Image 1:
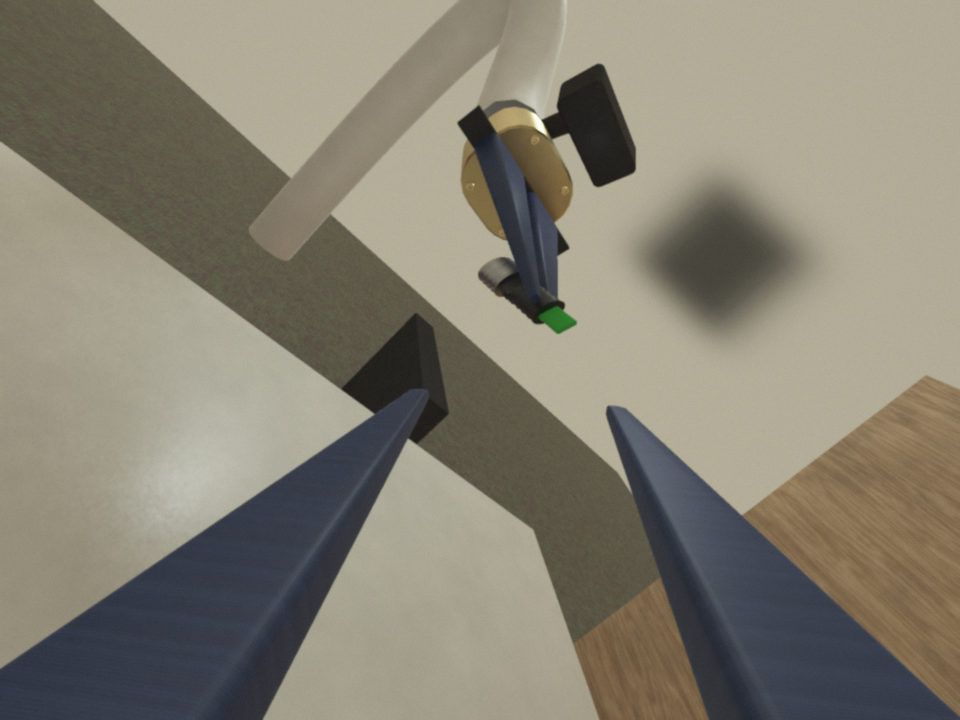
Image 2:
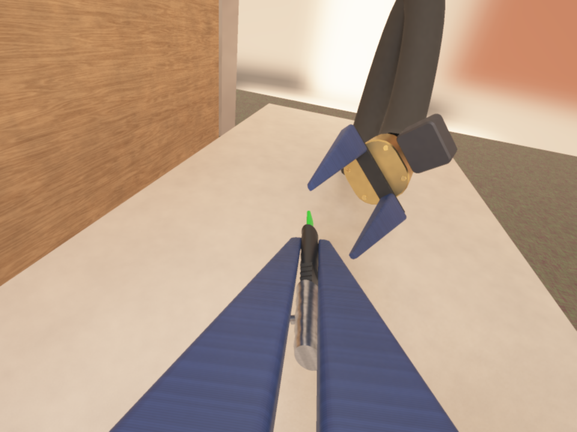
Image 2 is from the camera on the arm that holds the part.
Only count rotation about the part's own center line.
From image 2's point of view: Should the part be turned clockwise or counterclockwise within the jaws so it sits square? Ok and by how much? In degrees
Clockwise, 16°

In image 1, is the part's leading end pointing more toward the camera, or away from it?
Toward

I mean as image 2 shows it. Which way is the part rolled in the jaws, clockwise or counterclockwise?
Counterclockwise

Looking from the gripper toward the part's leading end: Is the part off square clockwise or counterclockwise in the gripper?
Counterclockwise
